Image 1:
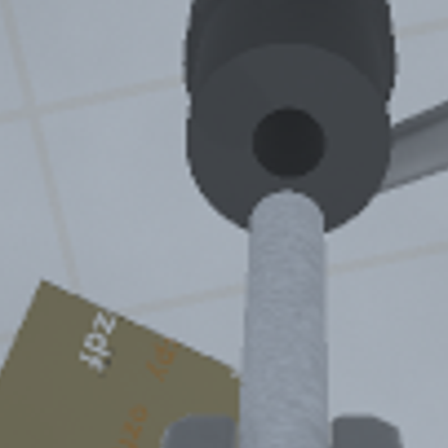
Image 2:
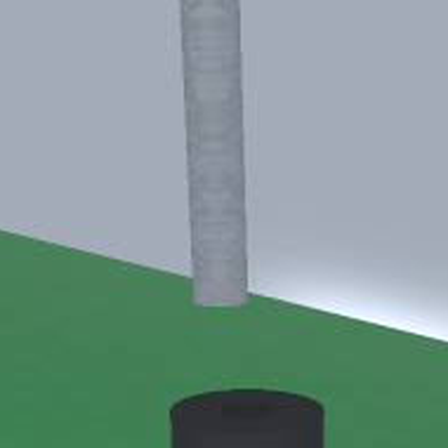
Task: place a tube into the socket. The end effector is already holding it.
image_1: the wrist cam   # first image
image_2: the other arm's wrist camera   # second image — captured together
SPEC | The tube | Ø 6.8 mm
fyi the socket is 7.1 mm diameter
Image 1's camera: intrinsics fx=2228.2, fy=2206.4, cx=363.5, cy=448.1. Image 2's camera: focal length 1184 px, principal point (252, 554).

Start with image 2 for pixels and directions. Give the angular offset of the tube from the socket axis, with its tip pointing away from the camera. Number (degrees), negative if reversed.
-1
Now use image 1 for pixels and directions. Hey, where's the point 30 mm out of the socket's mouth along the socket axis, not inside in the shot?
(287, 253)
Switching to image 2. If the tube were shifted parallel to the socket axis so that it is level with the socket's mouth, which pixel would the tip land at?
(222, 407)
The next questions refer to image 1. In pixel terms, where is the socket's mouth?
(288, 143)
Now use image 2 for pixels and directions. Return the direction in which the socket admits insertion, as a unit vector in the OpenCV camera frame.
[0.00, 0.92, 0.40]
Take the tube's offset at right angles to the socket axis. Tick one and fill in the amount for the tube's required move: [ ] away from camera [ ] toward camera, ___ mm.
Toward camera, 1 mm
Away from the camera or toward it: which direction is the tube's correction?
Toward the camera.
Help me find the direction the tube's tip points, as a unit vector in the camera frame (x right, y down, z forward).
[0.03, 0.92, 0.39]
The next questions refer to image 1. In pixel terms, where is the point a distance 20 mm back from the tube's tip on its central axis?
(285, 315)
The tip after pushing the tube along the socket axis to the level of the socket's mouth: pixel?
(288, 178)
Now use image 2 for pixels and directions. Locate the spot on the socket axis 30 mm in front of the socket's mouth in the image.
(247, 165)
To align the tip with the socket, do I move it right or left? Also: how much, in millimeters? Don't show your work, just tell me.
3 mm right
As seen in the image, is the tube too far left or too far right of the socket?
Too far left
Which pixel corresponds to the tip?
(220, 301)
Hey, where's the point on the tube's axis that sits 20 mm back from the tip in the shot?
(214, 131)
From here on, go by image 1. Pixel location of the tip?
(287, 226)
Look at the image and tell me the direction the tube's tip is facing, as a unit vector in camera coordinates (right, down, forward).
[-0.02, -0.46, 0.89]
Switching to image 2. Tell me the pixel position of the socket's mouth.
(247, 410)
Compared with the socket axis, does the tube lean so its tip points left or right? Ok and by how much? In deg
2° right
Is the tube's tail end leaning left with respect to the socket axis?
yes
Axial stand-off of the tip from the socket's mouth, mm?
14 mm
